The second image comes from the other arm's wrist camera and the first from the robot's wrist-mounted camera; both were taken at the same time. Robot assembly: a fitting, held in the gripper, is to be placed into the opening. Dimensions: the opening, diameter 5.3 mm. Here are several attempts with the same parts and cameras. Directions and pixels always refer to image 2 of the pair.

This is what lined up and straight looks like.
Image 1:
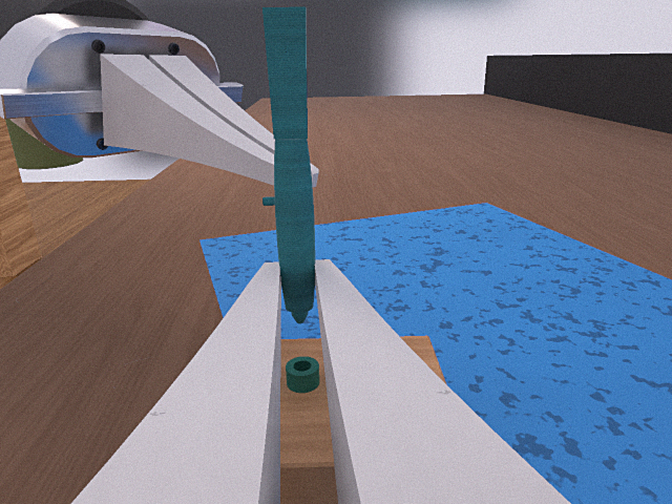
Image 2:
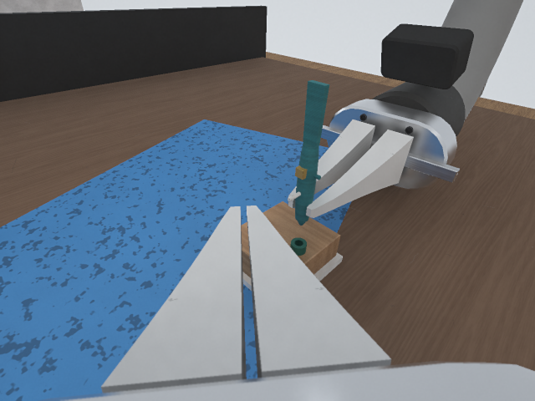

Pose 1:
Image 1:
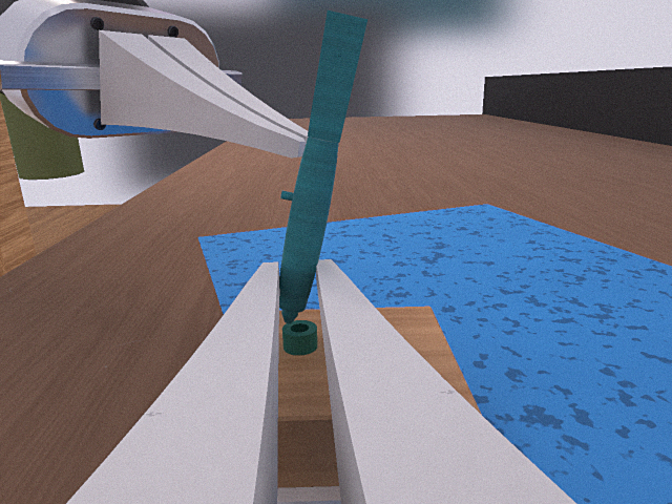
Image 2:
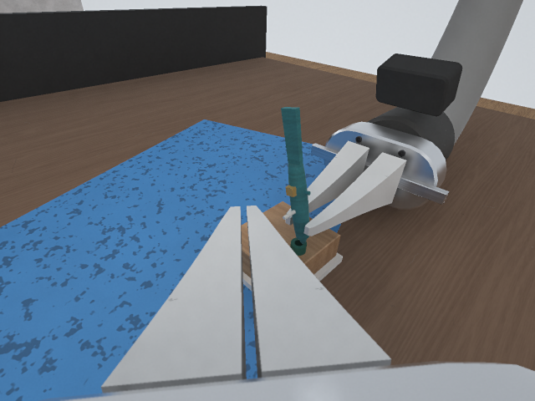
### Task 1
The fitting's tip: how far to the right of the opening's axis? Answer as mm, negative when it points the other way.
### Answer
2.6
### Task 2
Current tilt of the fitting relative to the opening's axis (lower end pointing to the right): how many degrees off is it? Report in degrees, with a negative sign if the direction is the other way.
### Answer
10.7
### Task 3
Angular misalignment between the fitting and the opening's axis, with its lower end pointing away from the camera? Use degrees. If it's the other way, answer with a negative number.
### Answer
-7.1
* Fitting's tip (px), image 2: (303,243)
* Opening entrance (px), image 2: (298,242)

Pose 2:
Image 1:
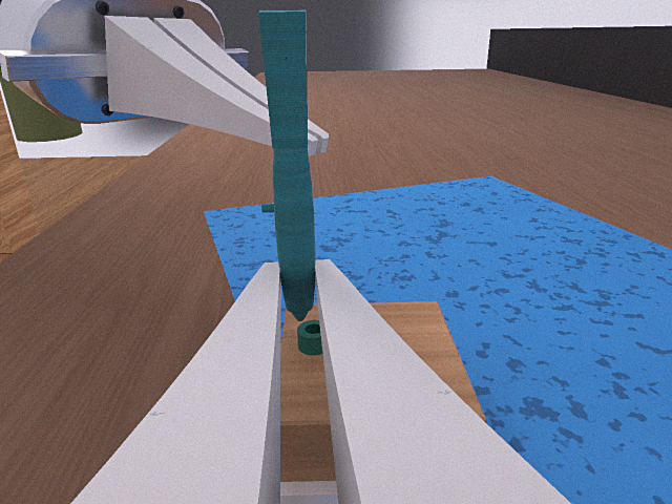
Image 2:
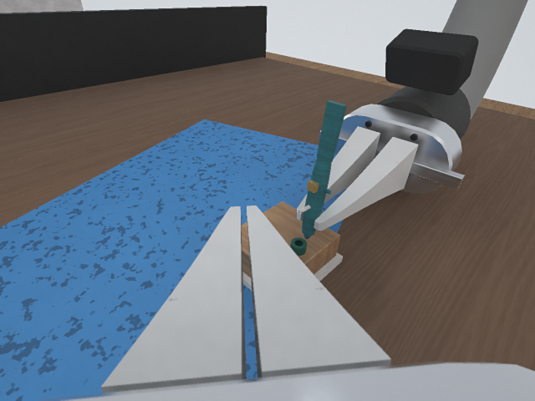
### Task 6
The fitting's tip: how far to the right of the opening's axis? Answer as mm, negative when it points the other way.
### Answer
4.2
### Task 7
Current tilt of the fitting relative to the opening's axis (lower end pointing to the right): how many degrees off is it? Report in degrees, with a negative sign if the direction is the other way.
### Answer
-3.7
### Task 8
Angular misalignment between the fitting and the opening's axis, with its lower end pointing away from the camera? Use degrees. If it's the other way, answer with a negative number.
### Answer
-5.7
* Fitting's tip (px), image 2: (306,238)
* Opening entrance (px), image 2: (298,242)

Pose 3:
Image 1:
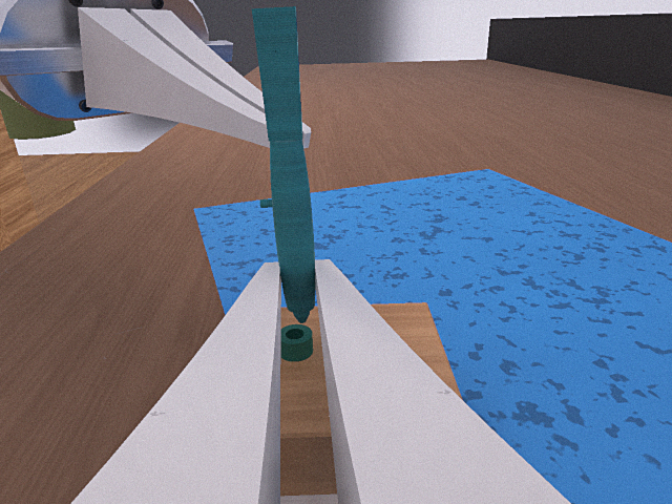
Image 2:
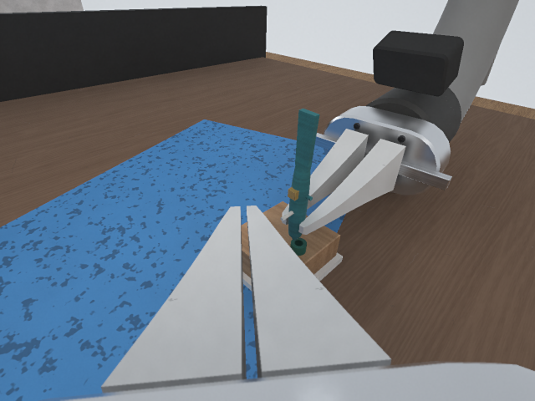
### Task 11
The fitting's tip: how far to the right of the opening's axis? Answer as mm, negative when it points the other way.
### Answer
-2.9
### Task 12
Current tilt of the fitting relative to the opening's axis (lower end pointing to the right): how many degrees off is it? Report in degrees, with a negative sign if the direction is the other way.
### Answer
-0.3
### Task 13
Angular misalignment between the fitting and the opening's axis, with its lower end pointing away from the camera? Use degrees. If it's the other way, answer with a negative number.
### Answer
2.1
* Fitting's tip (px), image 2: (294,239)
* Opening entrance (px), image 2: (298,242)

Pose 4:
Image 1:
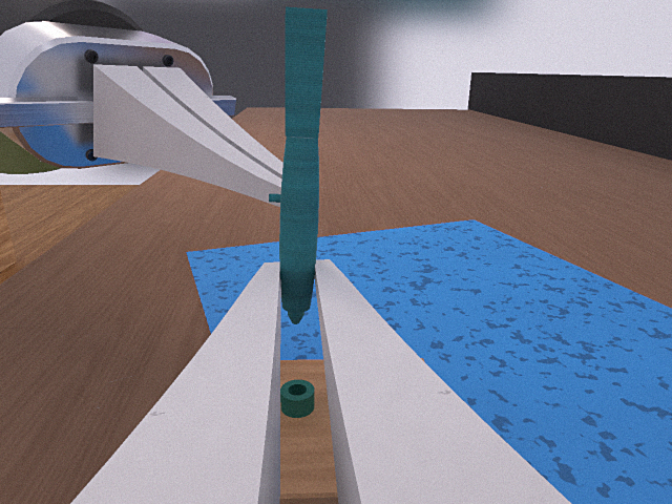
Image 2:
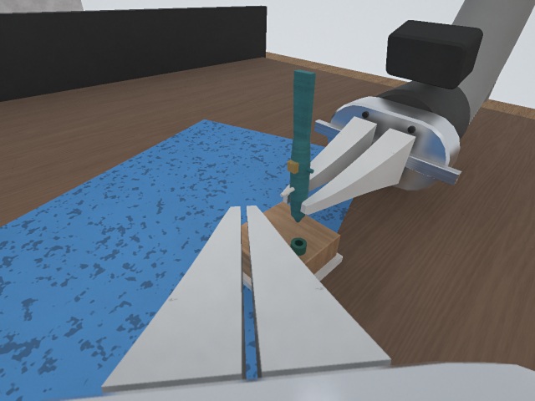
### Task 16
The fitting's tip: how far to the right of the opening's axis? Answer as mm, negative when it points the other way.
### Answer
-2.1
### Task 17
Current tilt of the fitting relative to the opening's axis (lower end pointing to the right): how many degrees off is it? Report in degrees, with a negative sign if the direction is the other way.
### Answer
3.0
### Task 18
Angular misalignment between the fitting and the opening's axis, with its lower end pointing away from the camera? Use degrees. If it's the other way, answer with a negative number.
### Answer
-0.3
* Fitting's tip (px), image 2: (297,221)
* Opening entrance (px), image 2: (298,242)
